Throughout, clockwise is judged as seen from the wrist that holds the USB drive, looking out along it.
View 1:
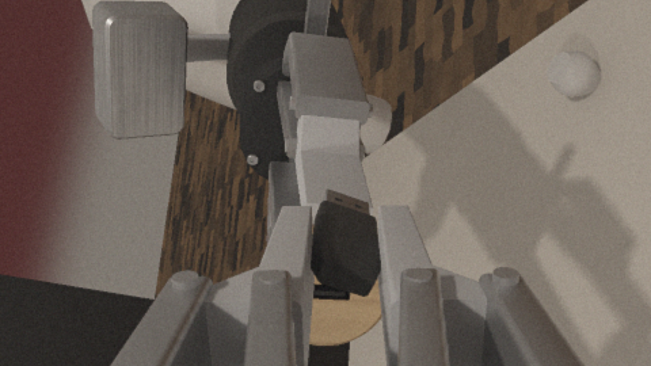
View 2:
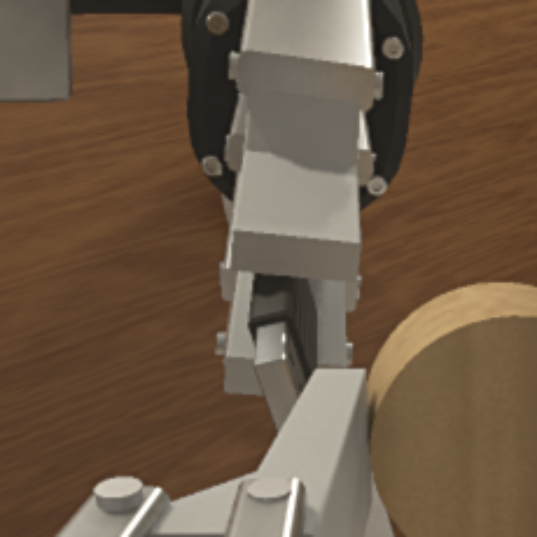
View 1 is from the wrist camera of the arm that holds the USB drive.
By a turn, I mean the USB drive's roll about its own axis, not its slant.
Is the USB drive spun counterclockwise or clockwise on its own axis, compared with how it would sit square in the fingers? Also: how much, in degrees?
20° clockwise
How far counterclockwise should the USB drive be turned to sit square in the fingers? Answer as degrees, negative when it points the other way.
+20
